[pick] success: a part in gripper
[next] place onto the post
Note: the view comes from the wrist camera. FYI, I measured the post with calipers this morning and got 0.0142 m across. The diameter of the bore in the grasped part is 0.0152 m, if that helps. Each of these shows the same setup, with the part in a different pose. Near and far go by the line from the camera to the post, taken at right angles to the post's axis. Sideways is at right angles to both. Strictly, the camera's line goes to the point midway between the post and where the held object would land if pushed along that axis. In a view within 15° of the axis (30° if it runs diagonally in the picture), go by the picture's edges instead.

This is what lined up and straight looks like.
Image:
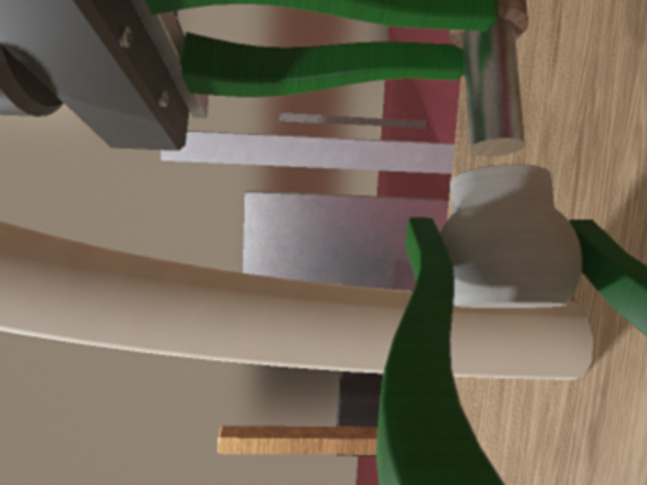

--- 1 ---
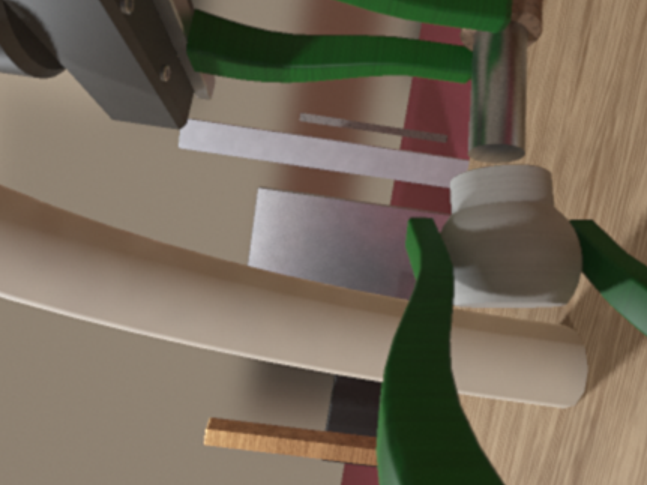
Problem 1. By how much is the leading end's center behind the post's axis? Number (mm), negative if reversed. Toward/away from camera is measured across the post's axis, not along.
4.2
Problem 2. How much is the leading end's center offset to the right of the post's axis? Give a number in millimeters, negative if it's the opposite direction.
1.0
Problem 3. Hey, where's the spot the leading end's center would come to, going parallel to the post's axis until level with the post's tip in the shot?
(499,159)
